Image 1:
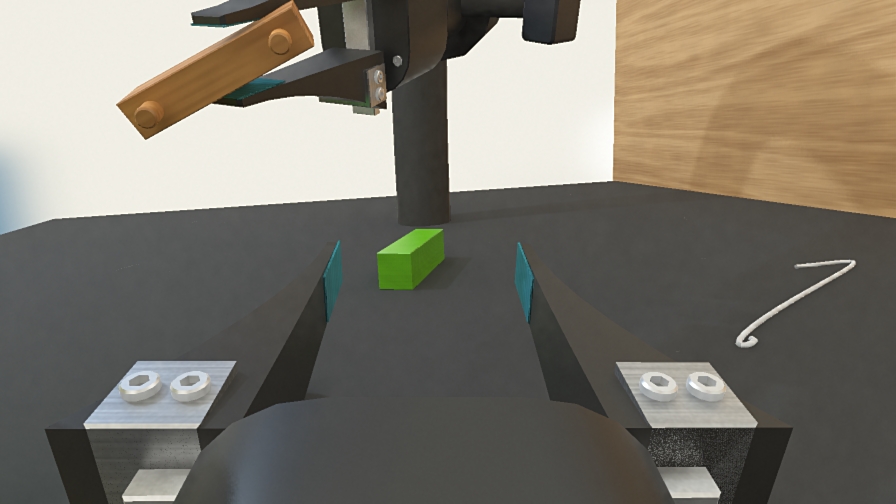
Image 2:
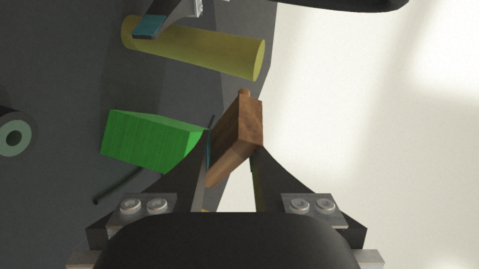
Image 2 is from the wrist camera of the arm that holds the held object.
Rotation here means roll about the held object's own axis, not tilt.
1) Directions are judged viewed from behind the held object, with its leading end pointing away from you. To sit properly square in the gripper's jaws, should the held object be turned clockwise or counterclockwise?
counterclockwise
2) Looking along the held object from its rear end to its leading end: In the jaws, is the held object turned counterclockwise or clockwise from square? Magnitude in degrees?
24 degrees clockwise
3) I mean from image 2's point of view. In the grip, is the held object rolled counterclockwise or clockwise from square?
clockwise
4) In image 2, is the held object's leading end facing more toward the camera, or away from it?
away
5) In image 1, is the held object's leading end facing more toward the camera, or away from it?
toward
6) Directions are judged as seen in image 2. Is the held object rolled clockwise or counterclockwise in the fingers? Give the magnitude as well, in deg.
24 degrees clockwise
